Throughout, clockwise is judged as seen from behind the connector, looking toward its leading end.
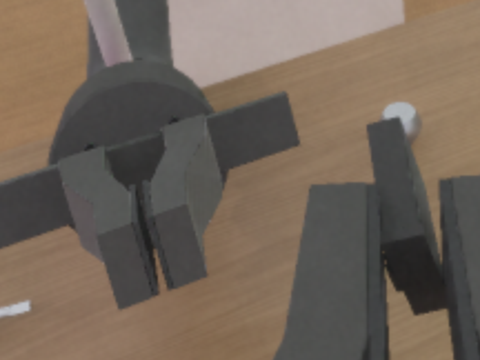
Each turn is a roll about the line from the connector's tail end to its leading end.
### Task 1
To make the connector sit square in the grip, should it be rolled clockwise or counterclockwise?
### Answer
clockwise
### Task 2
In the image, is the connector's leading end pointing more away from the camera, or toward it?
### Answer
away
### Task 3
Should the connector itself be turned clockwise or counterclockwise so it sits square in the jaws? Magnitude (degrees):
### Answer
clockwise, 11°
